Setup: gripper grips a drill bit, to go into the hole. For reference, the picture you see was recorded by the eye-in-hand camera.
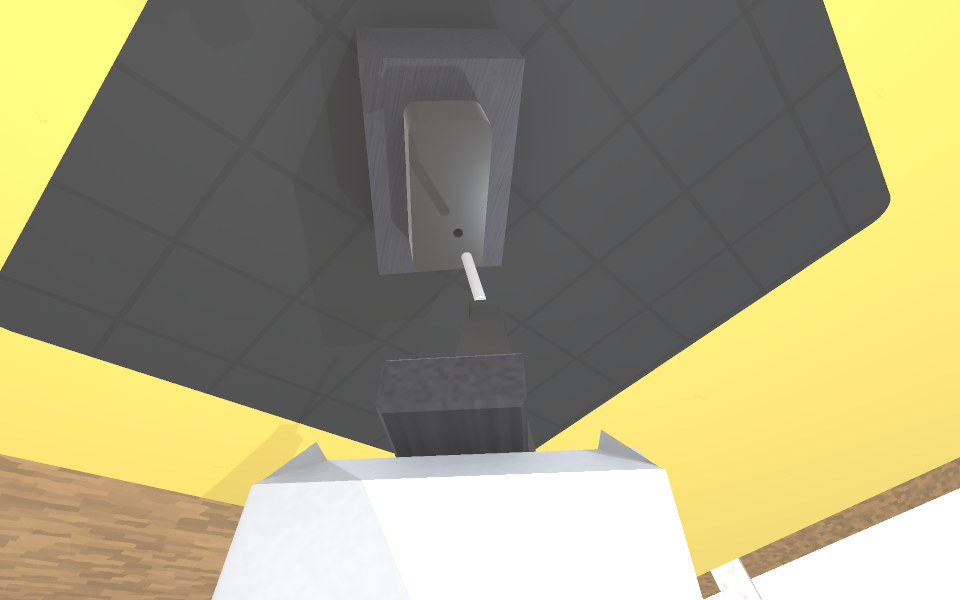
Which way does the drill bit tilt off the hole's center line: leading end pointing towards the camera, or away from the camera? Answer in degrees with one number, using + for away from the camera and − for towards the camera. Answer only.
5
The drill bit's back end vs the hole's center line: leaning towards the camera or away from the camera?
Towards
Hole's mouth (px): (458, 233)
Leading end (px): (466, 256)
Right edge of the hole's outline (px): (463, 231)
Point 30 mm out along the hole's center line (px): (475, 292)
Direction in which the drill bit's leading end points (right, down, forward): [-0.19, -0.60, 0.78]
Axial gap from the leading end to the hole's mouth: 13 mm
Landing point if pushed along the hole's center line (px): (459, 233)
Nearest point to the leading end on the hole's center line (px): (464, 256)
